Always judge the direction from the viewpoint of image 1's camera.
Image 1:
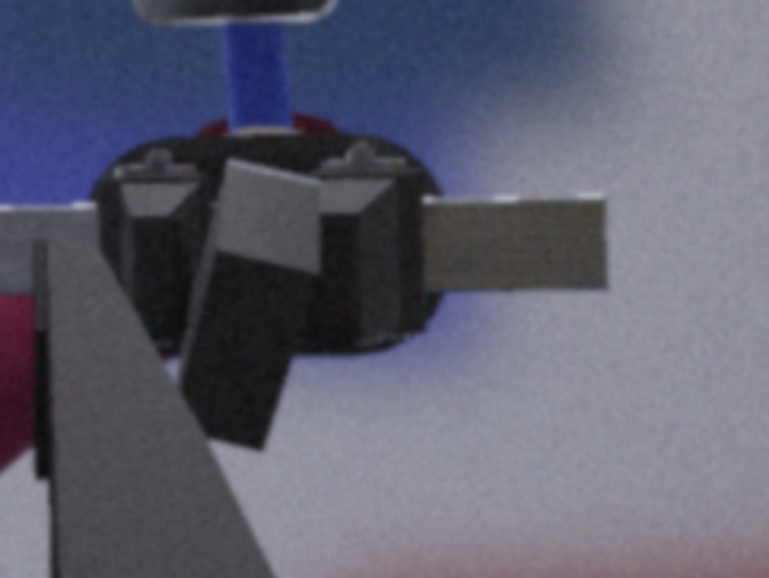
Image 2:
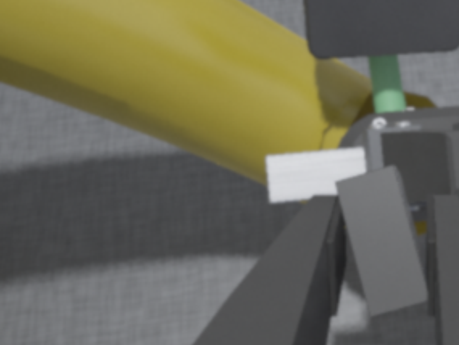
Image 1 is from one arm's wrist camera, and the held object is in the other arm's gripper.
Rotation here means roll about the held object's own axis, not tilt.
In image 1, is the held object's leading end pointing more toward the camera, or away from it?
toward
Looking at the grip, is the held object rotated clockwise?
yes
